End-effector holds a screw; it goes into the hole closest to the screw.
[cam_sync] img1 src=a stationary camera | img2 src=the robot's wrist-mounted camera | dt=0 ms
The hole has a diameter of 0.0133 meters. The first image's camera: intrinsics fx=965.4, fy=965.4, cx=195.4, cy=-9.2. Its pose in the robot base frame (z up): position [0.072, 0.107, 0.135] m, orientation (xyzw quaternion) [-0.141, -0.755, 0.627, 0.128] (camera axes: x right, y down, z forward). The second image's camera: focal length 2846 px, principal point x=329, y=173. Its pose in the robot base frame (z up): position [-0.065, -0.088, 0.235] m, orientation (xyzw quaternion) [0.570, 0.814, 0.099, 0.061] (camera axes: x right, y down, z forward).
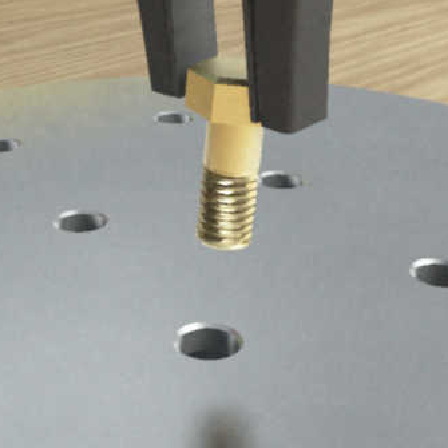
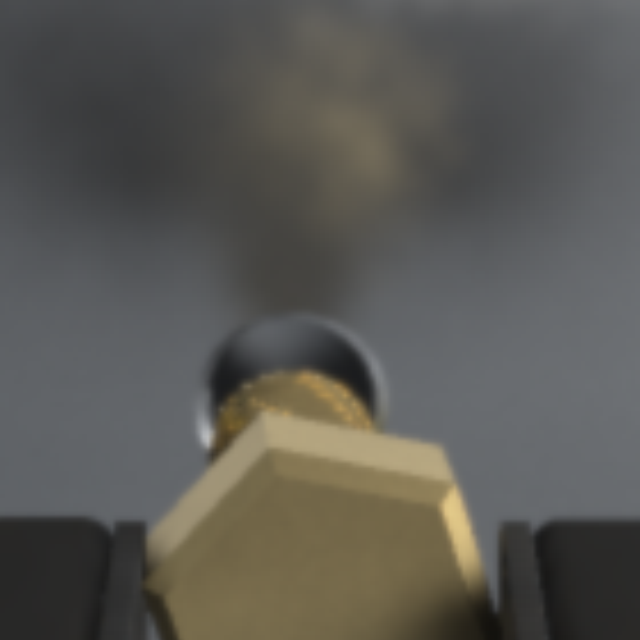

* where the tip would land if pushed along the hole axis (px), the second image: x=291, y=358
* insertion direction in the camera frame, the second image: [-0.01, -0.23, 0.97]
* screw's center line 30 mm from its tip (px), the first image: x=238, y=101
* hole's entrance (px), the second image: x=291, y=405
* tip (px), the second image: x=292, y=451
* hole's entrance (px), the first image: x=208, y=340
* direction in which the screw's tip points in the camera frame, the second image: [-0.07, -0.17, 0.98]

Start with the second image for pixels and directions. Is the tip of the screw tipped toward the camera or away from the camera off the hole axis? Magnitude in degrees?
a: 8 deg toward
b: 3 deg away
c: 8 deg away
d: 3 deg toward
b

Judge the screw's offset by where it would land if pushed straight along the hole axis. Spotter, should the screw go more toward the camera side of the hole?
No
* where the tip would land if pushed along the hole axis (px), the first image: x=221, y=334
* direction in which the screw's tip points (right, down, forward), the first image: [-0.10, 0.98, 0.18]
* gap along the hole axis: 21.9 mm
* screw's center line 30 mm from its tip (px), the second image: x=320, y=588
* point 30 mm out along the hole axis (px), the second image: x=292, y=544
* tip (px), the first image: x=223, y=238
